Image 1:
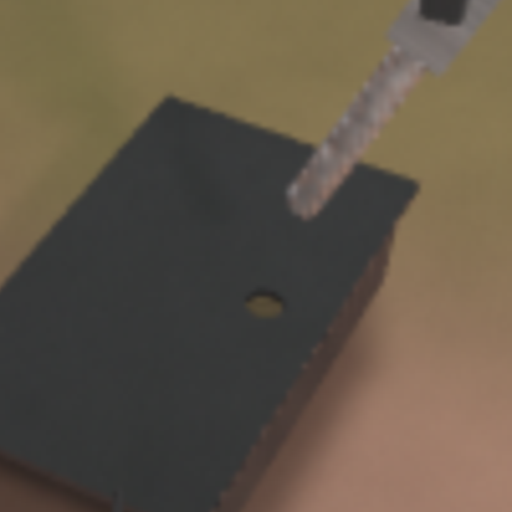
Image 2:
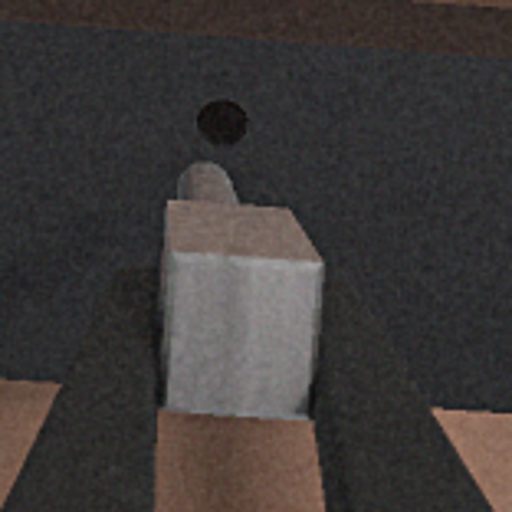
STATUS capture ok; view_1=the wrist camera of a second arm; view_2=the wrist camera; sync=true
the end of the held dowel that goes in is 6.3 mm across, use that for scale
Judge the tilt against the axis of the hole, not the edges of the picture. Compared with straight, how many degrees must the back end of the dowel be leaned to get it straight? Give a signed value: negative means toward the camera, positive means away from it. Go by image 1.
+6°

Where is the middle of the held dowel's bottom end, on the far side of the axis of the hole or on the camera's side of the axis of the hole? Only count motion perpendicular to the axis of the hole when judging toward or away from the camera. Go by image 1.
far side

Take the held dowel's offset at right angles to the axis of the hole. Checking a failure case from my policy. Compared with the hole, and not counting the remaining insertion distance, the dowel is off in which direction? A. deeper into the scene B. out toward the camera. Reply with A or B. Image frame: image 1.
A

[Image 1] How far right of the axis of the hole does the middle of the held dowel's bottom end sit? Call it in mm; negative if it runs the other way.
3.8

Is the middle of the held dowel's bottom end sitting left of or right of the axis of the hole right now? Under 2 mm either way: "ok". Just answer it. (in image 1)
right

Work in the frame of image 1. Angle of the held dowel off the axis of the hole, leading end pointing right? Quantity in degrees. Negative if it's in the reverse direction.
-20

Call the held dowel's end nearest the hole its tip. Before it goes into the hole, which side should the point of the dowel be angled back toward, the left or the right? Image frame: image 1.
It should be angled back toward the right.
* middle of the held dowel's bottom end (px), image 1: (302, 202)
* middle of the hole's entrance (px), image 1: (264, 303)
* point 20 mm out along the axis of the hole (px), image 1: (277, 219)
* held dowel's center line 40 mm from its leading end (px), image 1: (424, 38)
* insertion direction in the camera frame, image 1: [-0.02, 0.63, 0.77]
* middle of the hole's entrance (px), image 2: (222, 123)
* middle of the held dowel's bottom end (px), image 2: (203, 188)
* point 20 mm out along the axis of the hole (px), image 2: (228, 200)
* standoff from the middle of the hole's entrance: 22.7 mm
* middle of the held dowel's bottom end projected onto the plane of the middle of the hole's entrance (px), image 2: (200, 102)
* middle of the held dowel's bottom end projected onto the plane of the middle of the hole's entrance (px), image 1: (286, 298)

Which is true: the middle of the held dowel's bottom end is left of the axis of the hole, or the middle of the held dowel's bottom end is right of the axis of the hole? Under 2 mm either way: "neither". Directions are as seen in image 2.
left

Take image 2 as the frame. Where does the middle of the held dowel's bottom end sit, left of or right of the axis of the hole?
left
